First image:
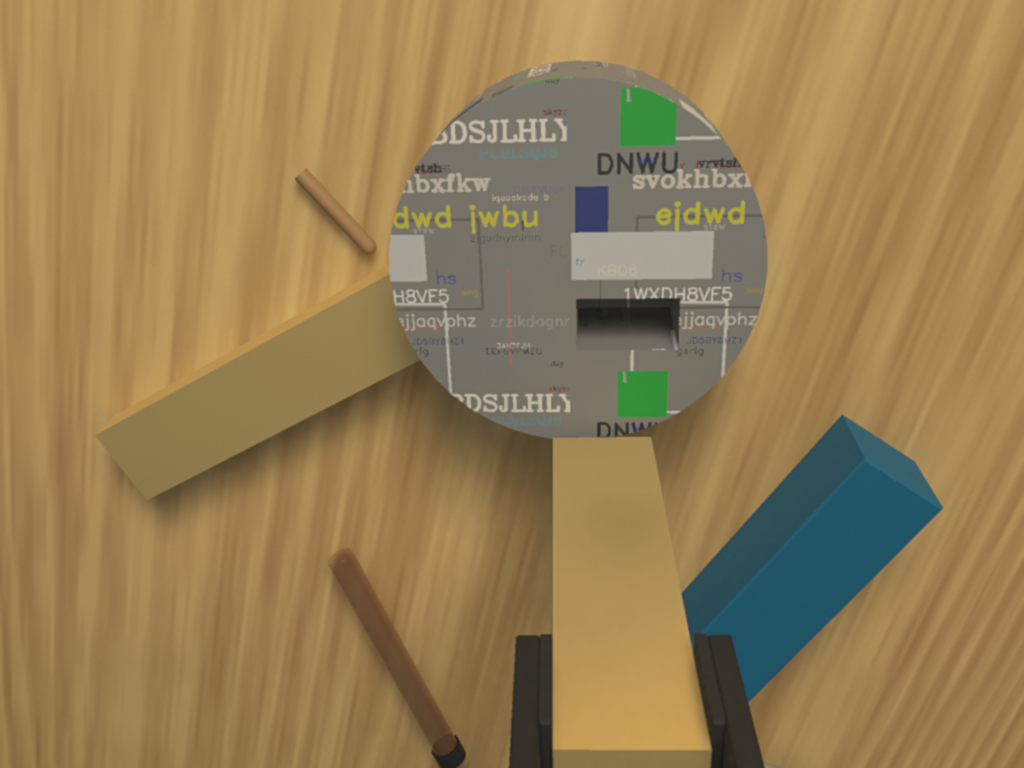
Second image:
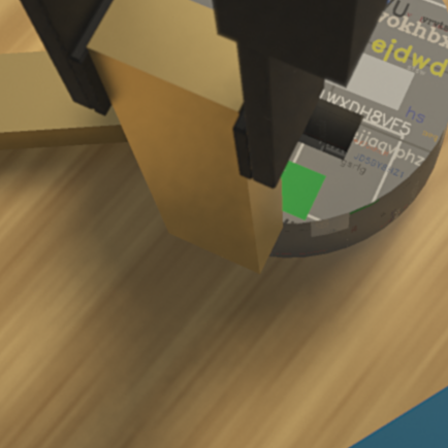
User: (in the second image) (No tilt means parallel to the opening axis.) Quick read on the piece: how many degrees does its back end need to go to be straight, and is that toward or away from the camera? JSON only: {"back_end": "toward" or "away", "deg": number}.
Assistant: {"back_end": "away", "deg": 2}
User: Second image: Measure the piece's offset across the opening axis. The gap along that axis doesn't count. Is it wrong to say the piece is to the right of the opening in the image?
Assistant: Yes
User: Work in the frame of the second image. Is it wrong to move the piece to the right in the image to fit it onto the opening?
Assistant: No
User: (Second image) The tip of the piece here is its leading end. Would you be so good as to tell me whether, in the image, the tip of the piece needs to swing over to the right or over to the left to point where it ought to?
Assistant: It needs to swing 2° over to the right.
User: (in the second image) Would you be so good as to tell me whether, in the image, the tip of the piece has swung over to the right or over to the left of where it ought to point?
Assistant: It has swung 2° over to the left.
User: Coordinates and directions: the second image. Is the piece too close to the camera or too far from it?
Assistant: Too close
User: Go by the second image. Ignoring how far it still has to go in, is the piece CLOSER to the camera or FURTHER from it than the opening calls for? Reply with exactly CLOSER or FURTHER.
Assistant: CLOSER
